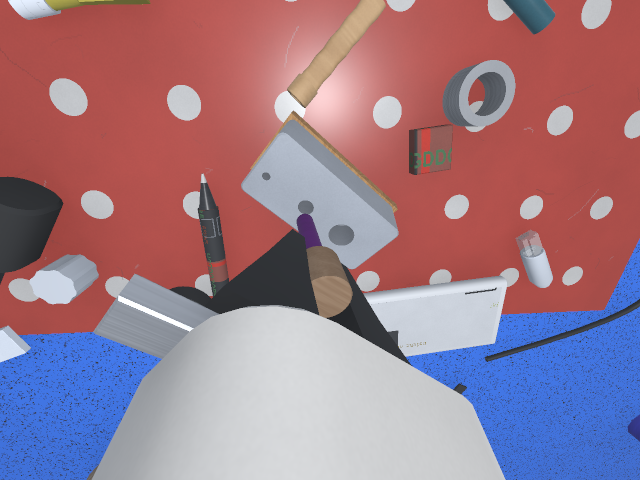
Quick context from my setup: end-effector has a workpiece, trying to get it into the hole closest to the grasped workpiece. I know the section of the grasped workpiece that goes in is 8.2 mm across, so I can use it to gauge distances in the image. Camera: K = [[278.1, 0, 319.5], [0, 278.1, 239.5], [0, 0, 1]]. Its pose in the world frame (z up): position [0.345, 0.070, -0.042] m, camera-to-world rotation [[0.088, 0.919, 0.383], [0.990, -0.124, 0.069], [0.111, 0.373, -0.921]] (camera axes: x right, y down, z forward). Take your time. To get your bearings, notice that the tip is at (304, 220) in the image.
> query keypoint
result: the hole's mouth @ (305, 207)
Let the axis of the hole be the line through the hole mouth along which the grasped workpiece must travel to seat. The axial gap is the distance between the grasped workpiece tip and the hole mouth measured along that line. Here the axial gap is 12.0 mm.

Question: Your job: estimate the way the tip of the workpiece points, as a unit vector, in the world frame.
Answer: [-0.11, -0.04, -0.99]
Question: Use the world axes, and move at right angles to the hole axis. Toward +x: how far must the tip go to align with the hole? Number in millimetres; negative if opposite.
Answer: -1.0
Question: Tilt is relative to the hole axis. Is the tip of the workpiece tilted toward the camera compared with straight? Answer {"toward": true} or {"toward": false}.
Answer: {"toward": false}
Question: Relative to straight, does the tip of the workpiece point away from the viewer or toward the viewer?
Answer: away
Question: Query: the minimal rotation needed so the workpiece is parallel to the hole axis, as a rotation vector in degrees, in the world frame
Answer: [14, 5, -2]
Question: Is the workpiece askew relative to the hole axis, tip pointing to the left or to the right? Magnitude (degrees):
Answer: 12° left
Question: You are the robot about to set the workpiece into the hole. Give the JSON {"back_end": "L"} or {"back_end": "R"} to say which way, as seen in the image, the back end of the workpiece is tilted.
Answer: {"back_end": "R"}
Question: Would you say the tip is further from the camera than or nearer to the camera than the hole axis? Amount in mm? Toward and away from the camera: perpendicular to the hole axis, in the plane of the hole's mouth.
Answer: 0.7 mm further
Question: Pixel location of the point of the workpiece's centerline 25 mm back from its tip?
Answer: (311, 245)
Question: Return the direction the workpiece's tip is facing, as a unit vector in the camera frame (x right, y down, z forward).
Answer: [-0.16, -0.47, 0.87]
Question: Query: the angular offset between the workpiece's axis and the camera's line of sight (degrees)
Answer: 25
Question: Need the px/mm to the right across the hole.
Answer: 1.9
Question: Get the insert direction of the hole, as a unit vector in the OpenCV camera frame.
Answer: [0.08, -0.57, 0.82]
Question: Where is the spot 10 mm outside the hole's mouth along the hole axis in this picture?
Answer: (303, 217)
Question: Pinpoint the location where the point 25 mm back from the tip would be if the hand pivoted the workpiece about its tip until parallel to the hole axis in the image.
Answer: (296, 251)
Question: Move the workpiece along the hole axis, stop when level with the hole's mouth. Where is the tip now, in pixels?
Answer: (307, 209)
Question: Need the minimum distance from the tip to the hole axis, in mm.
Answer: 1.3
